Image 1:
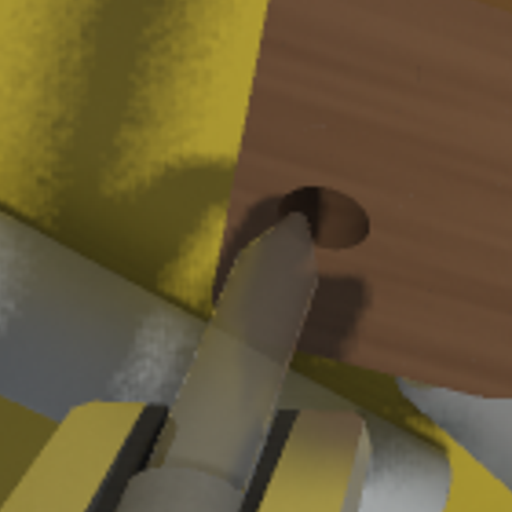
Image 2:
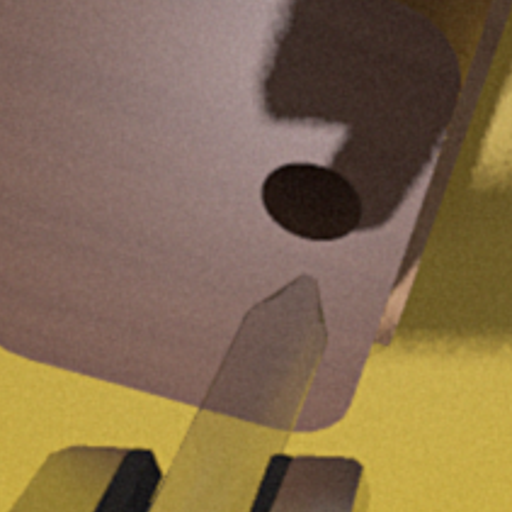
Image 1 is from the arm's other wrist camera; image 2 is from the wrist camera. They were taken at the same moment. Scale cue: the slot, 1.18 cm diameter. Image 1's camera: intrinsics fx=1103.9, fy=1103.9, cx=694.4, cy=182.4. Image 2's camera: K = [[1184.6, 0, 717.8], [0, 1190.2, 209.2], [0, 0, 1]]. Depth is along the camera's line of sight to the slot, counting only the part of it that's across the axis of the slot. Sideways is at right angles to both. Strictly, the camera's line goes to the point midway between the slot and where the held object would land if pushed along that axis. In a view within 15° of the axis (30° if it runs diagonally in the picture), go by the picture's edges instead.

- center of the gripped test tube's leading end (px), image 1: (297, 218)
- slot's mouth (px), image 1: (324, 218)
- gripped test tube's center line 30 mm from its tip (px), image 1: (217, 425)
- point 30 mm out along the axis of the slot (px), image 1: (253, 411)
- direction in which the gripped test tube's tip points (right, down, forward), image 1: [0.01, -0.68, 0.73]
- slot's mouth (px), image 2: (311, 202)
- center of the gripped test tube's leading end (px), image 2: (307, 282)
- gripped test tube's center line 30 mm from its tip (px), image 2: (215, 488)
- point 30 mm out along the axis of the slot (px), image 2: (222, 388)
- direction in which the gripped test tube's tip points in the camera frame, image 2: [0.03, -0.62, 0.79]
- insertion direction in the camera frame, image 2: [0.02, -0.61, 0.79]
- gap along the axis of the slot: 6.5 mm
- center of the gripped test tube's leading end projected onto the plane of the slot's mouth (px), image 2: (323, 246)
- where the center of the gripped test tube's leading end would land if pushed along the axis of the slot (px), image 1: (312, 182)
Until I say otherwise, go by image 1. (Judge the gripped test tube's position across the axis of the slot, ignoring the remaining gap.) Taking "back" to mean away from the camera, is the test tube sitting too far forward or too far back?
too far forward
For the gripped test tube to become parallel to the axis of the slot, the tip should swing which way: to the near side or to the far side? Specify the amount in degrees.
near side, 1°
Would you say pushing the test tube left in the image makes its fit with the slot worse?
Yes
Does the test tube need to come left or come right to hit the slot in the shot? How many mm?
Right, 3.0 mm
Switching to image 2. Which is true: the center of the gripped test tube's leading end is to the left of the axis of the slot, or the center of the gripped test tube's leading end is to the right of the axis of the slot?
right
